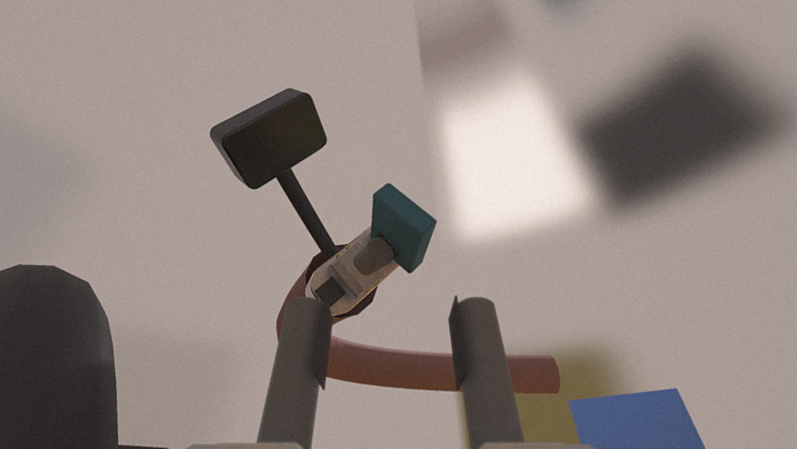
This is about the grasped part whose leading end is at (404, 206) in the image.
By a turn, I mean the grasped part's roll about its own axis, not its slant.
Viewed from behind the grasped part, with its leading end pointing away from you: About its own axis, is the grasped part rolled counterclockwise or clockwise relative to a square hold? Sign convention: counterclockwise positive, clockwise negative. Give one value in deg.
-2
